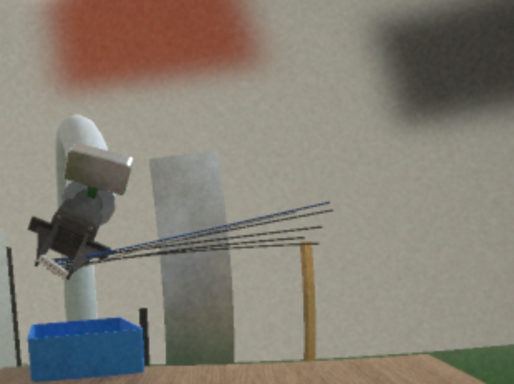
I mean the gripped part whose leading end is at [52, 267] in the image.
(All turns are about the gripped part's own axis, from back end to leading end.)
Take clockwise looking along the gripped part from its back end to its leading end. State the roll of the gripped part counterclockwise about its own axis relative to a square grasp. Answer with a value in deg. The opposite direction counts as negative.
+13

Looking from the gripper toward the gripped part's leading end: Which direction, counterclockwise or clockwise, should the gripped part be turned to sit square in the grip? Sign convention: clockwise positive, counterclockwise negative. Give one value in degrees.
+13
